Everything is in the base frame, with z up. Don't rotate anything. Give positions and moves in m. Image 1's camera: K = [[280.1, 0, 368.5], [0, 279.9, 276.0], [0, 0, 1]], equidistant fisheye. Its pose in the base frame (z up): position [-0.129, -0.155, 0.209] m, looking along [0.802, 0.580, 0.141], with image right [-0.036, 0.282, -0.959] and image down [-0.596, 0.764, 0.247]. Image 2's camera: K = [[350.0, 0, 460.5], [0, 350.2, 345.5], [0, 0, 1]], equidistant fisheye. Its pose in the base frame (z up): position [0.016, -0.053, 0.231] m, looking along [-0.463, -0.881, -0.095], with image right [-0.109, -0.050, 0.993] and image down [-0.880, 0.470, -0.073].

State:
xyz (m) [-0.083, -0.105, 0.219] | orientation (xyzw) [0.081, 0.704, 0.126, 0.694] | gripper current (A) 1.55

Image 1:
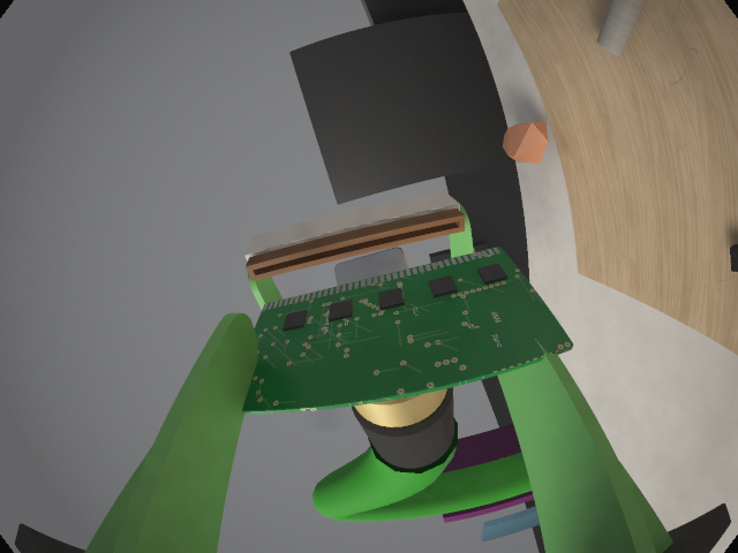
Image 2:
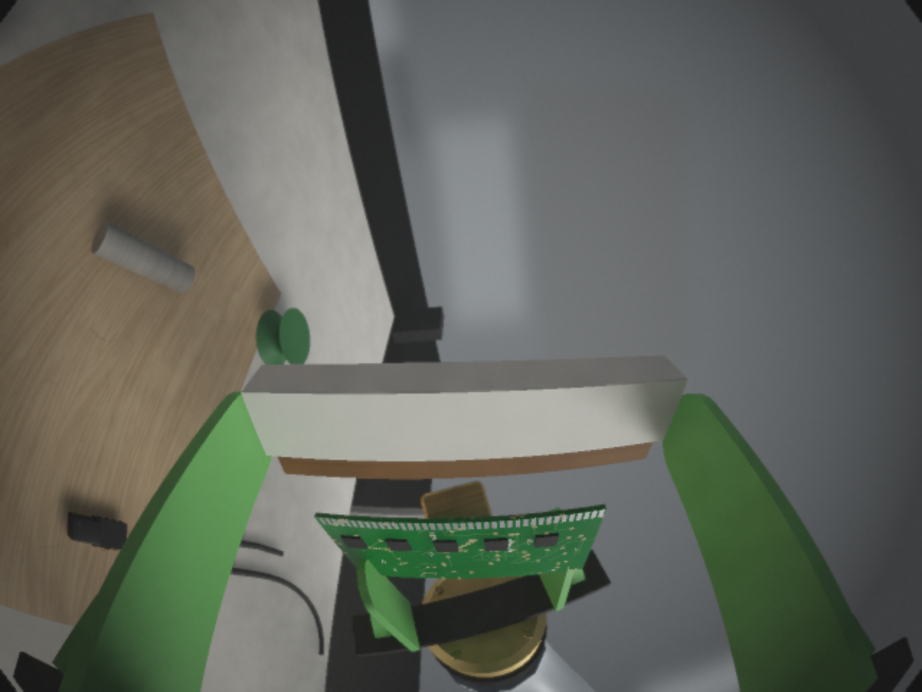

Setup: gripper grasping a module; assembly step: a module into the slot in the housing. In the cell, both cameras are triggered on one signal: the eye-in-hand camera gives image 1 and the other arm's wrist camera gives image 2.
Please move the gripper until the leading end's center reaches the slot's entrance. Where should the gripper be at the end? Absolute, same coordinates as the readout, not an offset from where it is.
[-0.064, -0.107, 0.225]
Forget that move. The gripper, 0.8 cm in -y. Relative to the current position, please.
[0.000, -0.008, 0.000]
